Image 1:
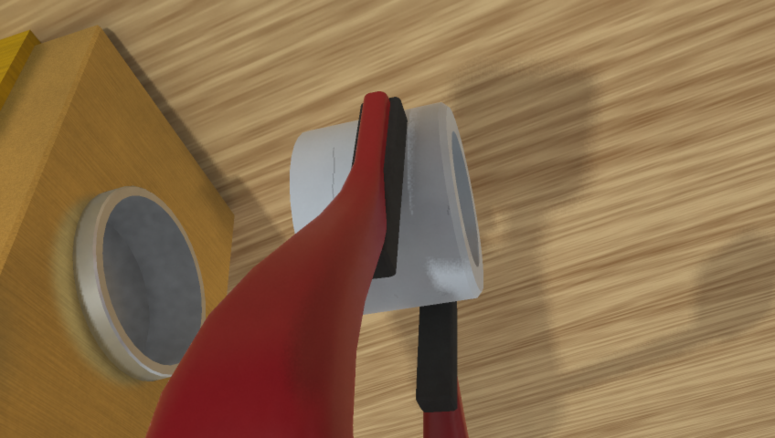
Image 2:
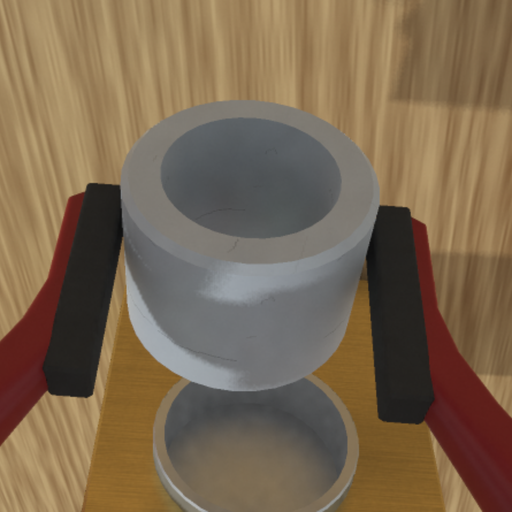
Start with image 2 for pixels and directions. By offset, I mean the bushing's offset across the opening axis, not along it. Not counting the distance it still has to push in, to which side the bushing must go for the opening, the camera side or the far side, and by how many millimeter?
To the far side, 4.2 mm.
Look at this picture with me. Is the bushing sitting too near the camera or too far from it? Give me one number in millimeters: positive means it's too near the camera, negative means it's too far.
+4.2 mm
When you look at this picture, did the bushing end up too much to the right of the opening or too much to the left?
left
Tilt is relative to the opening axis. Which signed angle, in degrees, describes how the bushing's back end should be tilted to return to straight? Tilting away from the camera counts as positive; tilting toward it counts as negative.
+6.4°
